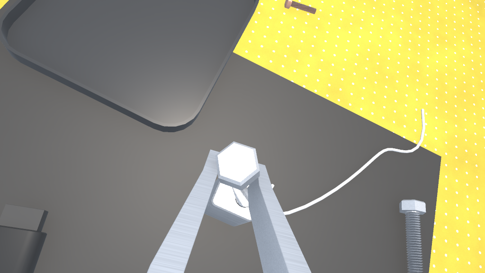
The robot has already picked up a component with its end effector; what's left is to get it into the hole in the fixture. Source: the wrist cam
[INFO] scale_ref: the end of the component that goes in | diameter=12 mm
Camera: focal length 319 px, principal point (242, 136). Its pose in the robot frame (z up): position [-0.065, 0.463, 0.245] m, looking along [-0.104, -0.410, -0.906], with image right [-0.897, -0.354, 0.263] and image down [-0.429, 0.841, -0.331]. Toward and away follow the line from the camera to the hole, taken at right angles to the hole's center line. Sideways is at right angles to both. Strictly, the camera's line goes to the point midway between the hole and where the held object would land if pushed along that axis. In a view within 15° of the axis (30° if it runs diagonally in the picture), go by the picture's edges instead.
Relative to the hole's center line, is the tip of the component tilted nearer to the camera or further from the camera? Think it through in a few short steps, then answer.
Tip at (245, 198)
50 mm back along its center line: (239, 174)
If it were straight, that would be at (272, 182)
The difference has a component of 22.3 px nearer to the camera
At about 1.85 px/mm, that's 22.3 / 1.85 = 12.1 mm
Its back end leans asin(12.1 / 50) = 14° that way, so its tip points further from the camera
Answer: Further
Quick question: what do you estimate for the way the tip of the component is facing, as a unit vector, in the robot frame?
[-0.33, -0.05, -0.94]
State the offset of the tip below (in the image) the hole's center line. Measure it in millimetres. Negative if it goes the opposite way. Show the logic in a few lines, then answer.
Tip at (245, 198), hole at (244, 197)
Gap along the axis ≈ 3.4 mm
Pushed straight in, it lands at (243, 198)
Its miss has a component of 0.7 px toward the bottom of the picture
Scale that way ≈ 1.55 px/mm
Offset = 0.7 / 1.55 = 0.5 mm
Answer: 0.5
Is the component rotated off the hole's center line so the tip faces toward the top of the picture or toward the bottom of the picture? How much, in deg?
Down, 13 degrees
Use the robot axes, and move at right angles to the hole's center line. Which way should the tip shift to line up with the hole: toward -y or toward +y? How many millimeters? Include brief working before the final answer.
Move toward the bottom of the picture ≈ -0.5 mm, along [-0.79, 0.61, 0.00]
Move further from the camera ≈ 0.5 mm, along [-0.61, -0.79, 0.00]
y: -0.5 × 0.61 + 0.5 × -0.79 = -0.7 mm
Answer: -y, 0.7 mm
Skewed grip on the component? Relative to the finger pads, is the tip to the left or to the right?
Right
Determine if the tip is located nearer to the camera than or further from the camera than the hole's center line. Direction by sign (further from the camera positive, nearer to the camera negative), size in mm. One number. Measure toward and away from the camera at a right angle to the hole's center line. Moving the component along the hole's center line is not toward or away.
-0.5
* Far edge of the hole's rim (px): (252, 193)
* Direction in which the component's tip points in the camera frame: [0.06, 0.41, 0.91]
